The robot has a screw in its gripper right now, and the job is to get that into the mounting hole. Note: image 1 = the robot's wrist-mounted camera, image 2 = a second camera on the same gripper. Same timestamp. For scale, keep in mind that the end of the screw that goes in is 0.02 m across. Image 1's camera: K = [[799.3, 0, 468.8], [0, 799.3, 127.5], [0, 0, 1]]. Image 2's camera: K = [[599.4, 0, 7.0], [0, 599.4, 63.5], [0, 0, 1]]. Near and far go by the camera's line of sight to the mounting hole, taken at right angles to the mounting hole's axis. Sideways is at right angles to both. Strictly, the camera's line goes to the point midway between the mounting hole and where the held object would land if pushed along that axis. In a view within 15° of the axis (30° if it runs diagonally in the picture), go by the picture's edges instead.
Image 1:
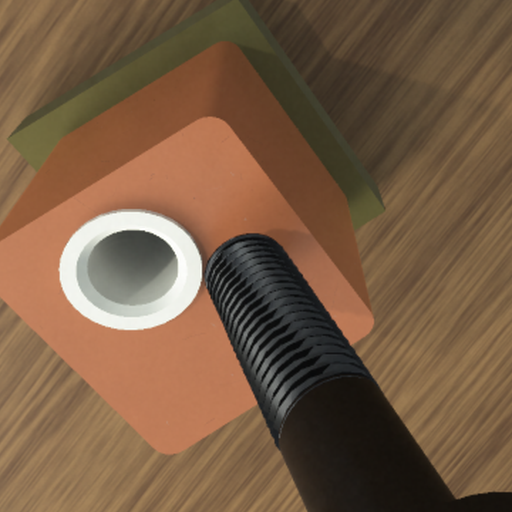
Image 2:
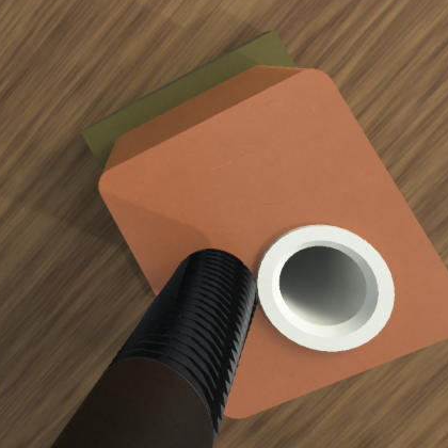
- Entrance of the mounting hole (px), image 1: (132, 272)
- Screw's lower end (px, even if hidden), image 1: (246, 269)
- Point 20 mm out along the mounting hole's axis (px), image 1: (117, 318)
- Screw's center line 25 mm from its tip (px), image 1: (275, 321)
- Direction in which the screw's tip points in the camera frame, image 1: [-0.48, -0.29, 0.83]
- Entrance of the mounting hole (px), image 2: (324, 288)
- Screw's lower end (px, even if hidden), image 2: (216, 286)
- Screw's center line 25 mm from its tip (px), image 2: (196, 325)
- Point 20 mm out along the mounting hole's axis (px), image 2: (350, 323)
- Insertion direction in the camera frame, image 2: [0.23, -0.01, 0.97]
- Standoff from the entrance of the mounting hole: 5 mm
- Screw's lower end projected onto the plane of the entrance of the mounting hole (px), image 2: (214, 279)
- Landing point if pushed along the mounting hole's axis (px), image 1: (246, 260)
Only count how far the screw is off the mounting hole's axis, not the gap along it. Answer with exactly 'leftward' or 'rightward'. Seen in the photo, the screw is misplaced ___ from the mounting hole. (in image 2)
leftward
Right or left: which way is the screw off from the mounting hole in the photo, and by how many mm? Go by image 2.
Left, 23 mm
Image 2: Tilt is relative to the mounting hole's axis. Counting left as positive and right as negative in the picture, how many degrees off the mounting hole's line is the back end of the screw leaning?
14°
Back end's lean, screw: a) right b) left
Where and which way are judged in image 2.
b
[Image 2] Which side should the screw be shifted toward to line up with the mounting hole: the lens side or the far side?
the far side
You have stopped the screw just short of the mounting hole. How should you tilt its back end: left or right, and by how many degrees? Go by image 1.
Left, 14°
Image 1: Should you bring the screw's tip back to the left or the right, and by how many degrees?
The right, 14°
